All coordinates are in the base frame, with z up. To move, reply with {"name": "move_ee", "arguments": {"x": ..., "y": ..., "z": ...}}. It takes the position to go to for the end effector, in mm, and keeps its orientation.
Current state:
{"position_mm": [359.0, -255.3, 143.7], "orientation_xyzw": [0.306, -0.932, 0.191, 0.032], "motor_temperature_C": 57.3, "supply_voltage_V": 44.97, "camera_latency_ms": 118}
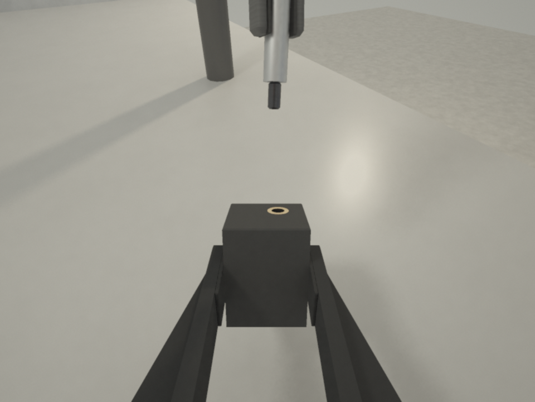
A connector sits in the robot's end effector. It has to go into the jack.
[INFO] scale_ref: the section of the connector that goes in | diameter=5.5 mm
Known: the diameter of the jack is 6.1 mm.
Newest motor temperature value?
57.3 C
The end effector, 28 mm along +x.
{"name": "move_ee", "arguments": {"x": 387.0, "y": -255.3, "z": 143.7}}
